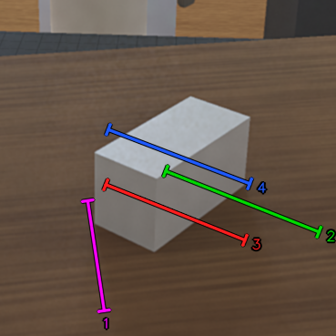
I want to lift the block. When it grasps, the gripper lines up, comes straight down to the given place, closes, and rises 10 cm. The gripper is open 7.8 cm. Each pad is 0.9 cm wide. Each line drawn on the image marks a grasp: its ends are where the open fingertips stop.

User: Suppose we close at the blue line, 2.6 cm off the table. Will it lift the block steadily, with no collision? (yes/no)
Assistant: yes
